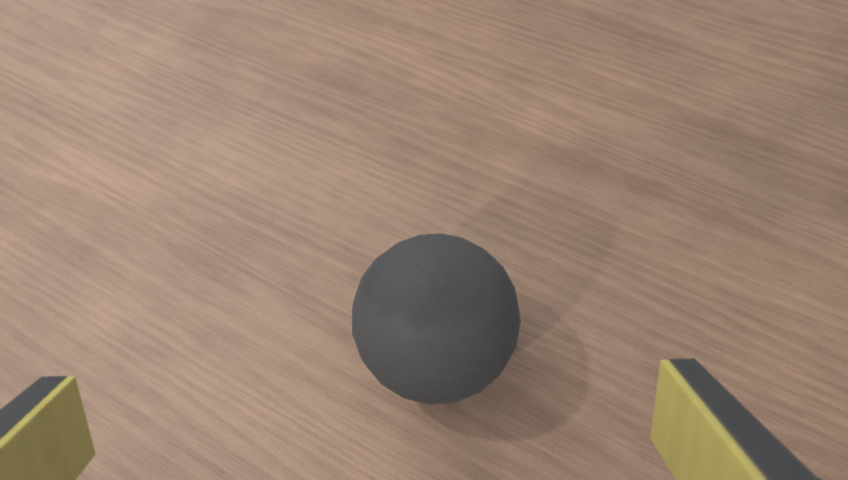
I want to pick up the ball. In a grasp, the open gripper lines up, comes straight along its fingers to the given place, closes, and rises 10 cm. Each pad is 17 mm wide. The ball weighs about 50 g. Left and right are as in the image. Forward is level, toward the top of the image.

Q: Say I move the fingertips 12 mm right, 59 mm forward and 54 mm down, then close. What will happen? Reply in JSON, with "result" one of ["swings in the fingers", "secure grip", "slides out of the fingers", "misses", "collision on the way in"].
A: {"result": "secure grip"}
